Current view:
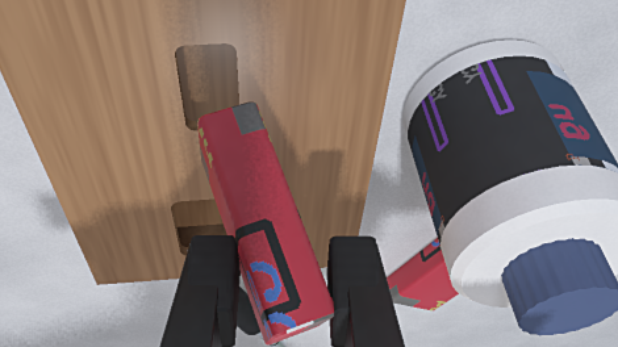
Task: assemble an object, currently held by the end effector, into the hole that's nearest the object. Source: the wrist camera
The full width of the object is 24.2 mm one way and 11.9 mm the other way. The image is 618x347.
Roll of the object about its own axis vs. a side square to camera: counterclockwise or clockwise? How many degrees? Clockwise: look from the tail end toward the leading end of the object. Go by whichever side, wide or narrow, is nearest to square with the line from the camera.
Clockwise, 8°

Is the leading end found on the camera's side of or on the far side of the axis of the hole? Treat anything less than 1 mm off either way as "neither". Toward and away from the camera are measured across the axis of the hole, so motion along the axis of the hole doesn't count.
Camera's side

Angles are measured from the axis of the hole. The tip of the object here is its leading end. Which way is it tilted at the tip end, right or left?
left

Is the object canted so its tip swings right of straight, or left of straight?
Left

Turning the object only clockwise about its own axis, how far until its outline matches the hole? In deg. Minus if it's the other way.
1

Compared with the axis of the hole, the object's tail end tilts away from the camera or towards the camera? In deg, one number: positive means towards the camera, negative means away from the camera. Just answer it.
-21

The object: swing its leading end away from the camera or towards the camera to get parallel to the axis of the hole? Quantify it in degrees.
Away, 21°

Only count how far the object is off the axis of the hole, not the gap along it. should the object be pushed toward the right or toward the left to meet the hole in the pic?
toward the left

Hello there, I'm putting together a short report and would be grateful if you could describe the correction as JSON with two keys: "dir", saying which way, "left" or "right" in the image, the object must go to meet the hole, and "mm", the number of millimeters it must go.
{"dir": "left", "mm": 3.2}
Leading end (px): [226, 132]
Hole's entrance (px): [209, 90]
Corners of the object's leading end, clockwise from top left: [198, 116], [254, 100], [250, 146], [202, 160]
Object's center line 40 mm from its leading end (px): [295, 320]
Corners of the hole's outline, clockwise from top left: [173, 45], [236, 43], [240, 128], [186, 131]
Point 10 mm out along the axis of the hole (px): [210, 122]
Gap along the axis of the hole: 15.0 mm
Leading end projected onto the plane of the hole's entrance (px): [224, 83]
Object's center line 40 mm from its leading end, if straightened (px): [236, 310]
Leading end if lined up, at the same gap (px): [211, 139]
